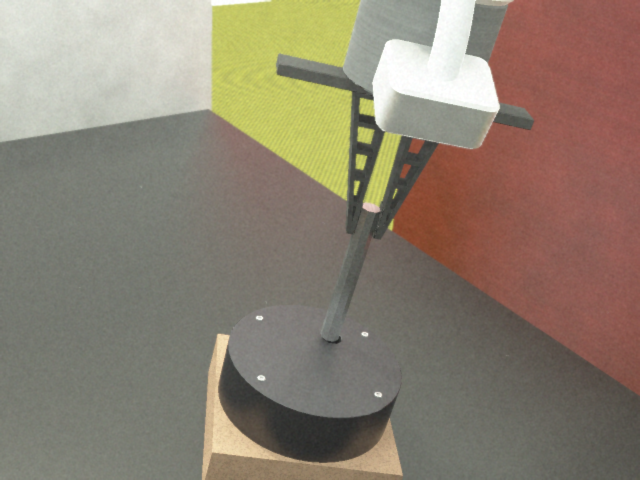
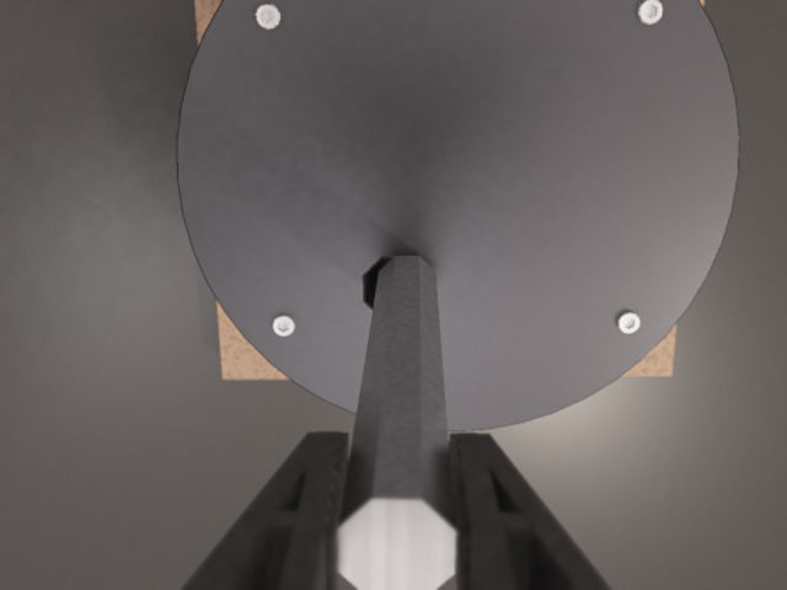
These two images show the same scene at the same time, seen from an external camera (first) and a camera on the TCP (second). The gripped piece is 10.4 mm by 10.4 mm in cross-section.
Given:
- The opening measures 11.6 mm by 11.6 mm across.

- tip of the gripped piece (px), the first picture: [329, 335]
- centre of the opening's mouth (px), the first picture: [331, 337]
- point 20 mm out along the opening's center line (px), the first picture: [340, 309]
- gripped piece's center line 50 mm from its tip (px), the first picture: [352, 264]
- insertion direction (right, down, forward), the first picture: [-0.24, 0.86, 0.46]
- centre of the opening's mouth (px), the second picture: [395, 288]
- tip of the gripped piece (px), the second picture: [407, 283]
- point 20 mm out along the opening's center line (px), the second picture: [394, 322]
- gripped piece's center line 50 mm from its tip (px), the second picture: [402, 390]
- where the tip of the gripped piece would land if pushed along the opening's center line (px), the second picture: [407, 280]
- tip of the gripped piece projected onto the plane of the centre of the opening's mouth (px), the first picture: [328, 338]
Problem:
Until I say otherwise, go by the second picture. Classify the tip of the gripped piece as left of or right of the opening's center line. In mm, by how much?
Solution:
right, 2 mm
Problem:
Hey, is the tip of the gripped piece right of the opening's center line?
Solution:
yes
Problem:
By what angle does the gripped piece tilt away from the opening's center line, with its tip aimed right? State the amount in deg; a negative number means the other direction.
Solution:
1
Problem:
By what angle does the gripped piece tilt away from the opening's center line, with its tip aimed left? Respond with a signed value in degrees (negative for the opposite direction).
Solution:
-1
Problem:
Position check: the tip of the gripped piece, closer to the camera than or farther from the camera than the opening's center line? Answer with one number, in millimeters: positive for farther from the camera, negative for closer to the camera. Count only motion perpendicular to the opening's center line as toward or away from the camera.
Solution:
-2
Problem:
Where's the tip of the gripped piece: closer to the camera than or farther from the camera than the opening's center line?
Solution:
closer
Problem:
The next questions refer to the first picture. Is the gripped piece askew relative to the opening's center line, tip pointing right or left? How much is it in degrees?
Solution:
left, 1°
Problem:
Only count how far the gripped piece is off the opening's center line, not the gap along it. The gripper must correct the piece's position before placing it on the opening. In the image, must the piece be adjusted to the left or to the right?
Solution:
To the right
